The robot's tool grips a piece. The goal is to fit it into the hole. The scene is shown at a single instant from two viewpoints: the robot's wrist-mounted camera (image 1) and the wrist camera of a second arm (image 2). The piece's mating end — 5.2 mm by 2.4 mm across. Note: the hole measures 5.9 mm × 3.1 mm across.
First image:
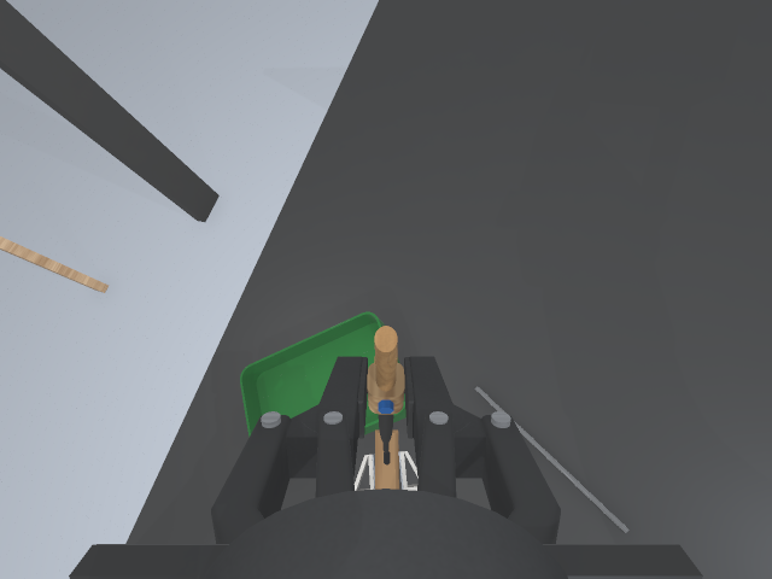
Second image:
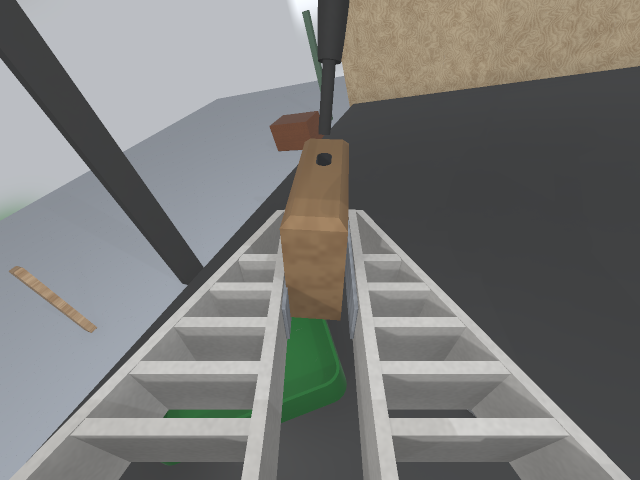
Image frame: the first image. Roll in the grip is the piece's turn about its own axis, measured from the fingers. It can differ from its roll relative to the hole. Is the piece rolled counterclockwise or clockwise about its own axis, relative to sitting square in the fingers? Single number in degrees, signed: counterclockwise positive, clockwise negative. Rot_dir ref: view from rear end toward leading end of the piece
0
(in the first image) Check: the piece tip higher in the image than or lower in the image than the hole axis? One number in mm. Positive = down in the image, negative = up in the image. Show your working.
Leading end at (386, 447), hole at (386, 457)
Gap along the axis ≈ 3.5 mm
Pushed straight in, it lands at (386, 447)
Its miss has a component of 10.0 px up in the image
Scale that way ≈ 2.43 px/mm
Offset = 10.0 / 2.43 = 4.1 mm
Final answer: -4.1
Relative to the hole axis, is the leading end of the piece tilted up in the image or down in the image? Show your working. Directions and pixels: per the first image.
Leading end at (386, 447)
50 mm back along its center line: (386, 392)
If it were straight, that would be at (379, 439)
The difference has a component of 47.3 px up in the image
At about 3.09 px/mm, that's 47.3 / 3.09 = 15.3 mm
Its rear end leans asin(15.3 / 50) = 18° that way, so its leading end points down in the image
Final answer: down
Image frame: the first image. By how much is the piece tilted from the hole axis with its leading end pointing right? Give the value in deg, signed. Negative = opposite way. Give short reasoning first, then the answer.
Leading end at (386, 447)
50 mm back along its center line: (386, 392)
If it were straight, that would be at (379, 439)
The difference has a component of 5.6 px right
At about 2.97 px/mm, that's 5.6 / 2.97 = 1.9 mm
Its rear end leans asin(1.9 / 50) = 2° that way, so its leading end points left
Final answer: -2
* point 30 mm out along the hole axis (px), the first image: (383, 455)
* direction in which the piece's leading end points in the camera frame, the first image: [0.00, 0.66, 0.75]
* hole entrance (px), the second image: (324, 159)
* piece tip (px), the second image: (324, 134)
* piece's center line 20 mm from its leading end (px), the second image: (332, 15)
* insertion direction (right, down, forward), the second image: [0.00, 0.76, 0.65]
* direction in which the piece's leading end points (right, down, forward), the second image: [-0.07, 0.92, 0.39]
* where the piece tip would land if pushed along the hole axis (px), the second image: (324, 150)
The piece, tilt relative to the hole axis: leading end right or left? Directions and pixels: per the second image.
left
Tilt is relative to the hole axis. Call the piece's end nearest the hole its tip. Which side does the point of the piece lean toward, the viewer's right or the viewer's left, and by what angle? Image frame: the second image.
The viewer's left, 3°
